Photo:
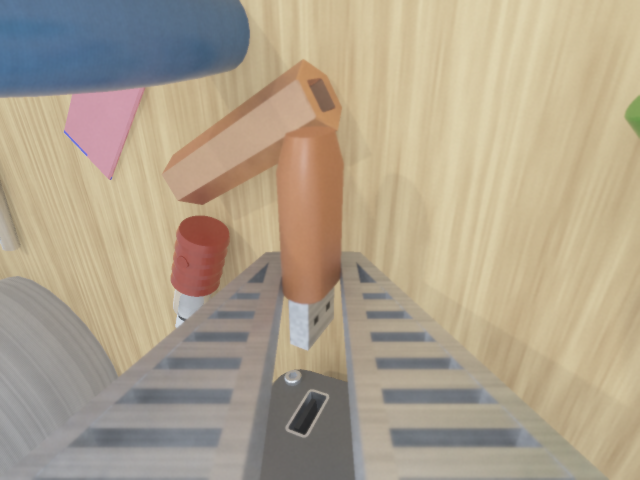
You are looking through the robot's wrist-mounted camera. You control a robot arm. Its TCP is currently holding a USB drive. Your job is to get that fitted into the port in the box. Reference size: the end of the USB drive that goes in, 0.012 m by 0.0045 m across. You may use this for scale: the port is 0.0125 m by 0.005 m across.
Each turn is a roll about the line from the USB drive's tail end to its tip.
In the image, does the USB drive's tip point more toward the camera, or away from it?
away
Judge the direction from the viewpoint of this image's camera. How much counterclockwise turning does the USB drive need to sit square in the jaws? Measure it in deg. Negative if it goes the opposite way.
28
